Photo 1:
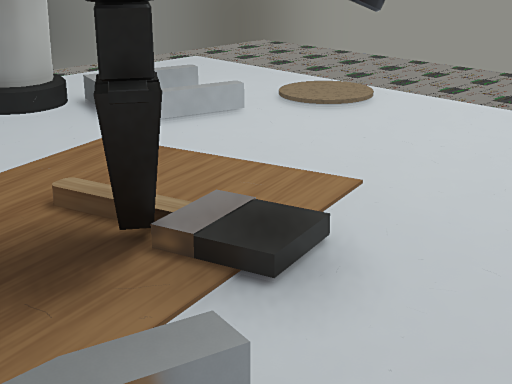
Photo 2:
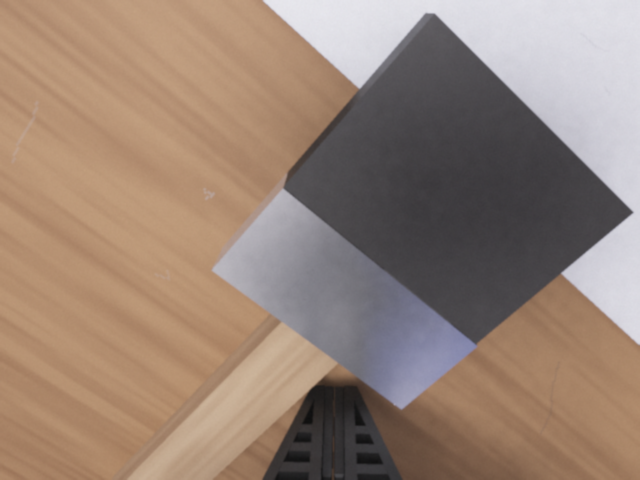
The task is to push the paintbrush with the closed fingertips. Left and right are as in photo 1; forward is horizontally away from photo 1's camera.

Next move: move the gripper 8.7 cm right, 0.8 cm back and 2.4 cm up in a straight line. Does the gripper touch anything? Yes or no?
Yes
